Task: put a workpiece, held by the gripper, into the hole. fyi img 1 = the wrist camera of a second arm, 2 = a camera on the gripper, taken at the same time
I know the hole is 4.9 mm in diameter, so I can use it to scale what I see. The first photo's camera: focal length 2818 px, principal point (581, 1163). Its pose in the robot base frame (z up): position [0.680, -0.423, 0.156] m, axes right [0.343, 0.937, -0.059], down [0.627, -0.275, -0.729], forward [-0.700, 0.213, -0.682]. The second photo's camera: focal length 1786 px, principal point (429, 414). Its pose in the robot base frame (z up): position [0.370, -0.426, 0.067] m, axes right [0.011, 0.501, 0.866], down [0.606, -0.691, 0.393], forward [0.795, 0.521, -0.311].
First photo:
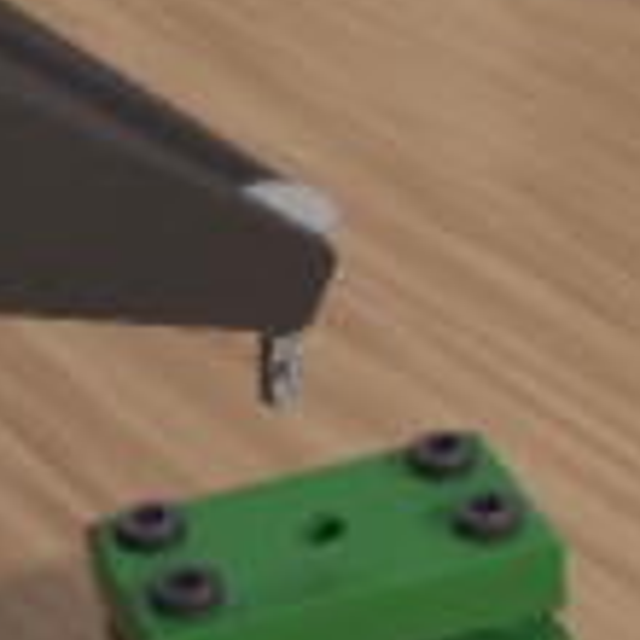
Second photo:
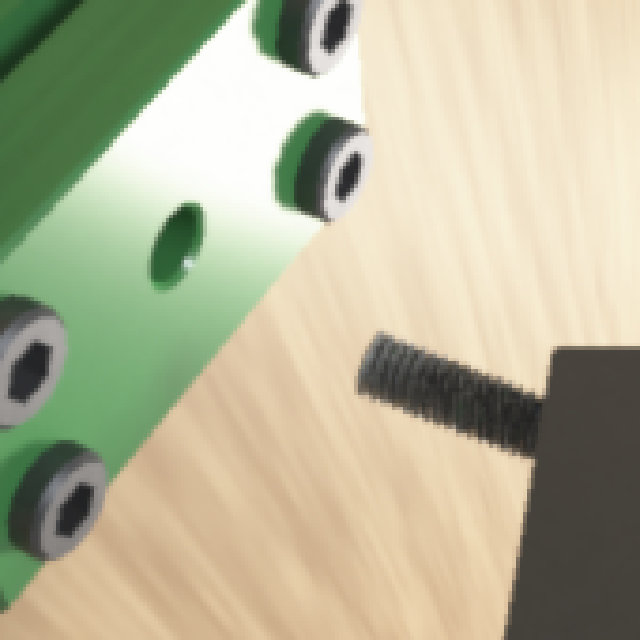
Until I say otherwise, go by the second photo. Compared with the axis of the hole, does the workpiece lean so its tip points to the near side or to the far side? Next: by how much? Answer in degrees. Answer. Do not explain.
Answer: 9° to the near side

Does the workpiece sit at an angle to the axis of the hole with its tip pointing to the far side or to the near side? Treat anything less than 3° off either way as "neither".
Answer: near side

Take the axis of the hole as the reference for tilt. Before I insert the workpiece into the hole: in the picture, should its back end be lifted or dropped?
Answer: Dropped

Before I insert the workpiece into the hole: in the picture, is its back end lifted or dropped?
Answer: Lifted

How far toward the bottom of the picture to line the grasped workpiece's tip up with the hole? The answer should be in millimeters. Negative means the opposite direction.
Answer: -1.6
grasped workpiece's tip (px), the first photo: (279, 398)
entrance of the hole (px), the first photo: (317, 528)
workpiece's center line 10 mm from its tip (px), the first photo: (281, 298)
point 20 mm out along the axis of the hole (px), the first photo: (290, 333)
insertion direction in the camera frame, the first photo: [0.06, 0.73, 0.68]
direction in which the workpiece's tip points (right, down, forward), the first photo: [-0.09, 0.69, 0.72]
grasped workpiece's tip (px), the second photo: (368, 362)
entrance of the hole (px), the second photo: (177, 246)
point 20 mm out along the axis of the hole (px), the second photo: (479, 380)
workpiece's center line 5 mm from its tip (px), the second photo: (452, 395)
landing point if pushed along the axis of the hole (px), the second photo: (159, 268)
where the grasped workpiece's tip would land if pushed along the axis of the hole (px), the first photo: (298, 533)
